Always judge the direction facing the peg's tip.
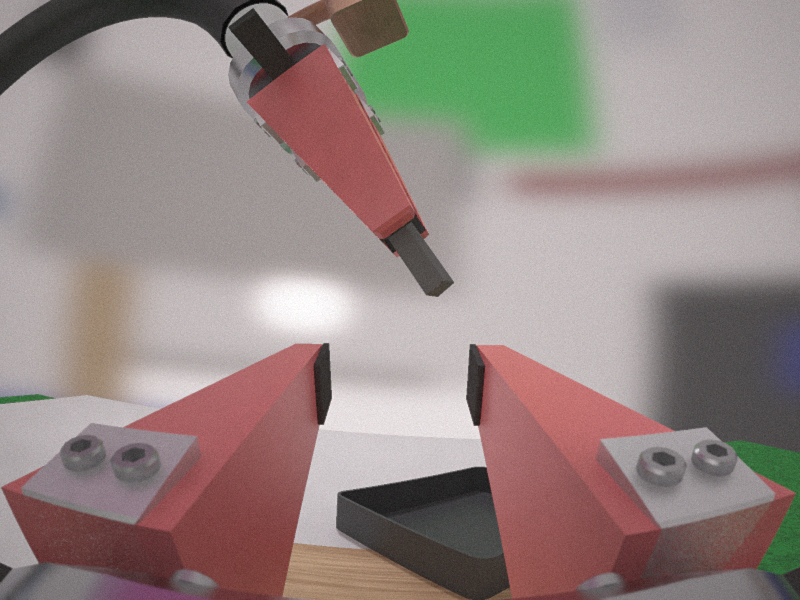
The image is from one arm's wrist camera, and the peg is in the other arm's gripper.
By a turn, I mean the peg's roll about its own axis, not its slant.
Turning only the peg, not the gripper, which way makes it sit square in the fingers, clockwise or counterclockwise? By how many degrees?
Clockwise, 18 degrees
